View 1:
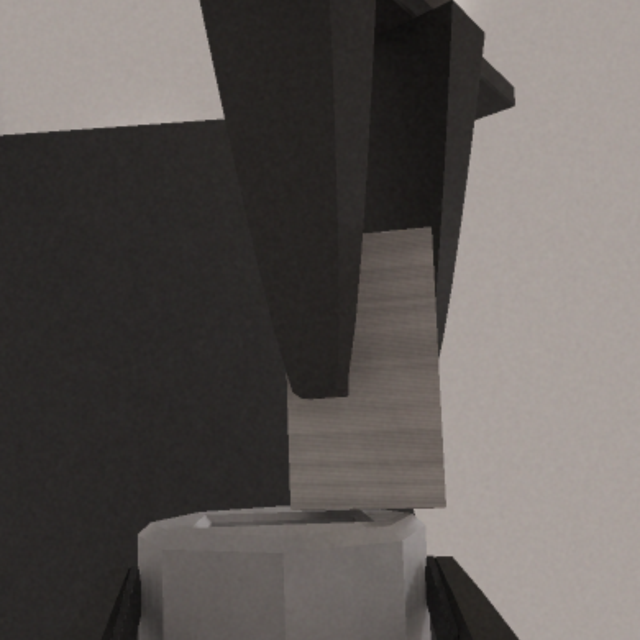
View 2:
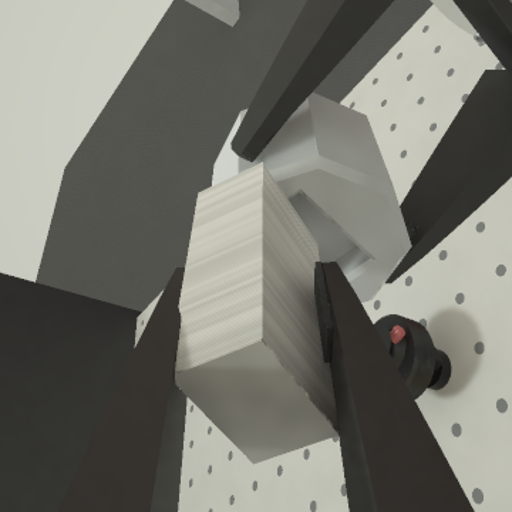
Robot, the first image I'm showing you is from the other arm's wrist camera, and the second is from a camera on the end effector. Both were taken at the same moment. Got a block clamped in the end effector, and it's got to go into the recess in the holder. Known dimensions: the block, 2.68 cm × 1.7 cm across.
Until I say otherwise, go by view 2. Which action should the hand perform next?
Twist the block 13° counterclockwise, as seen from its tail end. Shift the block 0.011 m right and 0.012 m away from the camera. Then push it straight in.

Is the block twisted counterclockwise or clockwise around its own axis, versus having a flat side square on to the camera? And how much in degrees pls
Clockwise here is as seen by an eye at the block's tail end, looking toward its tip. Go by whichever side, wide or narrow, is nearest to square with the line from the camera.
30° counterclockwise

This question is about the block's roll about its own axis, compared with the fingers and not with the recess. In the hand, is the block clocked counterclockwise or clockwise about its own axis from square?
counterclockwise
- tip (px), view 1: (371, 505)
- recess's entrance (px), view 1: (283, 517)
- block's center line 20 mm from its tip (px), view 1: (366, 398)
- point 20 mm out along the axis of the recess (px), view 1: (279, 408)
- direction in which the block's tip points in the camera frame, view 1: [0.03, 0.99, -0.10]
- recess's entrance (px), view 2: (308, 249)
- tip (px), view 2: (259, 218)
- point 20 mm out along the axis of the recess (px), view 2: (316, 310)
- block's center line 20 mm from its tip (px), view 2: (258, 279)
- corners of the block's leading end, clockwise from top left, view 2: (198, 192), (262, 161), (317, 242), (256, 269)
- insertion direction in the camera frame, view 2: [-0.02, -0.47, 0.88]
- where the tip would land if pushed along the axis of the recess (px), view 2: (259, 214)
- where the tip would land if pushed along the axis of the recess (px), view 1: (371, 513)

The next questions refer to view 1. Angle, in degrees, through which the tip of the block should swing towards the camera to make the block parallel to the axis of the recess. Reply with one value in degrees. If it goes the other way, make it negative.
-1
